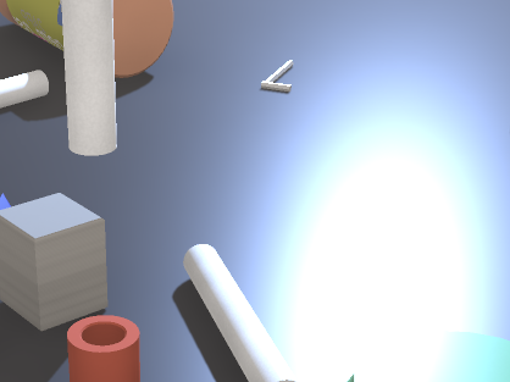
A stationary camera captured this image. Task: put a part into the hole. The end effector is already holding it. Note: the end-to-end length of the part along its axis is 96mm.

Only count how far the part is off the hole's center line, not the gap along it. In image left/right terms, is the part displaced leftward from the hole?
Yes
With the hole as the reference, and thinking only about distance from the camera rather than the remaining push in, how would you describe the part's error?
Closer to the camera than the target
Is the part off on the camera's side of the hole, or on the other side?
the camera's side
